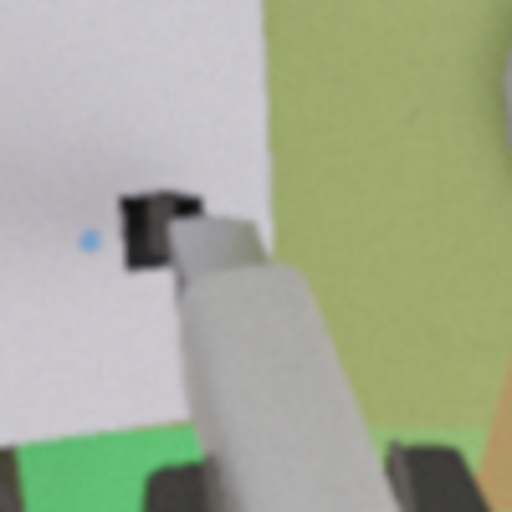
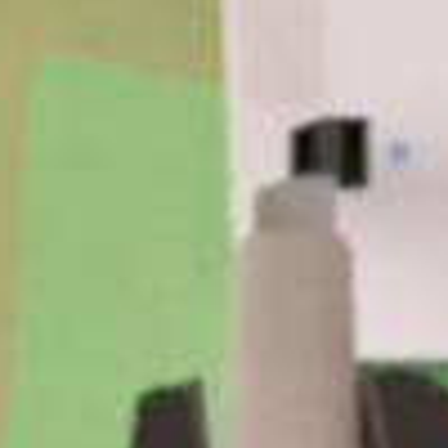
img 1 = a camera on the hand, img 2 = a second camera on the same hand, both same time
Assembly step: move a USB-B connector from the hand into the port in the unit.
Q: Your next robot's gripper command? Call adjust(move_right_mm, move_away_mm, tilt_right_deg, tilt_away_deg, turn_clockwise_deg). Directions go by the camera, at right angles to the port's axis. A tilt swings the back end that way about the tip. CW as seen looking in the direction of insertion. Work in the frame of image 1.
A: adjust(-3.5, 1.1, -1, 0, 0)

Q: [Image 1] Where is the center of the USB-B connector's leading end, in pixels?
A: (213, 254)

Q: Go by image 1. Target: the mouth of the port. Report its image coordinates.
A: (164, 230)

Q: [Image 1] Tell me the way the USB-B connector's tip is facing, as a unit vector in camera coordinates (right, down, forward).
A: [-0.12, -0.60, 0.79]

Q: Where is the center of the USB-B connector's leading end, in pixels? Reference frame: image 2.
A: (295, 212)

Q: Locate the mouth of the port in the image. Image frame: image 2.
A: (328, 154)

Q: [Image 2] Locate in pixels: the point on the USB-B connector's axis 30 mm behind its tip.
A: (291, 428)

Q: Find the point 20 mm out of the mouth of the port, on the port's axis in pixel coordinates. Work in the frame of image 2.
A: (335, 280)

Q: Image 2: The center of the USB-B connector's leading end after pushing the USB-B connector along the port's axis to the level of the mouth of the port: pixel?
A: (294, 170)

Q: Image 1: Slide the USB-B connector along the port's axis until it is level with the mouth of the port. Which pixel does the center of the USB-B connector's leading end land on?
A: (200, 209)
